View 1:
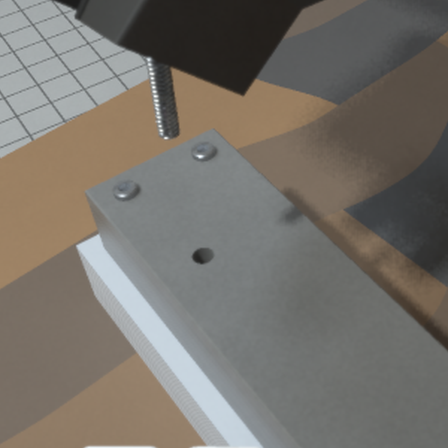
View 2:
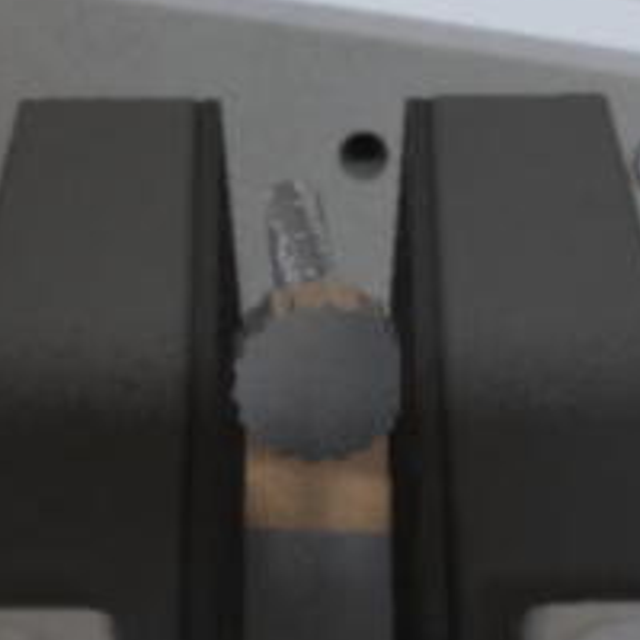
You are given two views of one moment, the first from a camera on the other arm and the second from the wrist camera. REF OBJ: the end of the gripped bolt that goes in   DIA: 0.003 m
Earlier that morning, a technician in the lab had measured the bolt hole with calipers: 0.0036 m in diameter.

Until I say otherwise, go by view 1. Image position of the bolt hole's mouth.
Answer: (203, 255)
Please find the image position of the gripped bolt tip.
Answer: (169, 133)
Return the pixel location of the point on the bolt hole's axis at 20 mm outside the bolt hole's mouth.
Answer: (182, 165)
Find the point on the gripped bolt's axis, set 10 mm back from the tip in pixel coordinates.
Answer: (158, 66)
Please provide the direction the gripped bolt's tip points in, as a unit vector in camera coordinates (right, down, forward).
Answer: [0.00, 0.74, 0.67]
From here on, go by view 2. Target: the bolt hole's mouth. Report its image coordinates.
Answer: (363, 156)
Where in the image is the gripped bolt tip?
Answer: (292, 204)
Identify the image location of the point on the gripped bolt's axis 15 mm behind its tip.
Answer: (310, 315)
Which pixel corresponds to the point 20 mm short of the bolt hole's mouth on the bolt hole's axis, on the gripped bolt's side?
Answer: (377, 224)
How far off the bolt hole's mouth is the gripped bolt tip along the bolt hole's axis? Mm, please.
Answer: 31.3 mm
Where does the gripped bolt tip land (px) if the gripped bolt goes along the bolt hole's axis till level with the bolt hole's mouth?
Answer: (292, 100)
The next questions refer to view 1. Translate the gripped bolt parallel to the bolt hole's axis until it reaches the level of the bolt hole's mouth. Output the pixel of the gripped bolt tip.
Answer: (204, 285)
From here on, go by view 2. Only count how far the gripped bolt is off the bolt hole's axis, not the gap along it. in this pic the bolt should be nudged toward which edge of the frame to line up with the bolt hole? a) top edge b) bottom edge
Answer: b
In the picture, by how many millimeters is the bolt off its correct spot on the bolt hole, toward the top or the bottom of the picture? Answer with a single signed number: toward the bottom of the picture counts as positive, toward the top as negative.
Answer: -4.0 mm
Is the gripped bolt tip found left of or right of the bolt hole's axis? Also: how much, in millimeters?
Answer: 5.1 mm left
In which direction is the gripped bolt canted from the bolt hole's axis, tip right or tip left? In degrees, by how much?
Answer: 3° left
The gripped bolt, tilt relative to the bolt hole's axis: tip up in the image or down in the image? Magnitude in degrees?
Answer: 6° up
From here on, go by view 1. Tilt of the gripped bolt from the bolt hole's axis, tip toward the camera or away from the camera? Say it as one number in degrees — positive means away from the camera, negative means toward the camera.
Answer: -5
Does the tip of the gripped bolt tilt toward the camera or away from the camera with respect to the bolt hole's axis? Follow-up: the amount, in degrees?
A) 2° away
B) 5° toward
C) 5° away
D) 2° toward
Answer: B
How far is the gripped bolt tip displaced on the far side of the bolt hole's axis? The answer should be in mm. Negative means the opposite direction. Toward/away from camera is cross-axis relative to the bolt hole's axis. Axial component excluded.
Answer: -6.4
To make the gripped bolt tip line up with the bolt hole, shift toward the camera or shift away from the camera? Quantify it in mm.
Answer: 6.4 mm away
